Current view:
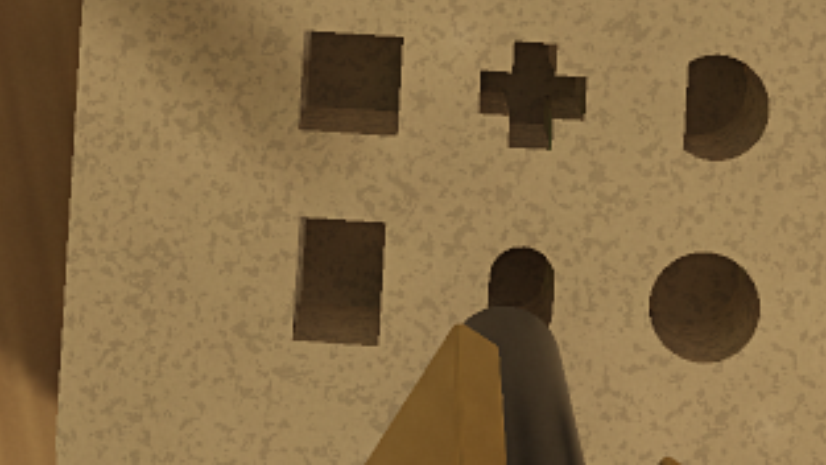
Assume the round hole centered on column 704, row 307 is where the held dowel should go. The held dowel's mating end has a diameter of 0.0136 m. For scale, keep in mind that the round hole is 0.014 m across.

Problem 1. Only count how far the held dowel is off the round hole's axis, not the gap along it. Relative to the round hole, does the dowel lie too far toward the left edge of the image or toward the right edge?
It lies too far toward the left edge.
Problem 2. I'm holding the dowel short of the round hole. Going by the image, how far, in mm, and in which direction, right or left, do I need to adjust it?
25.5 mm, right
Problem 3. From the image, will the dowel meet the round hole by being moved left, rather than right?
No
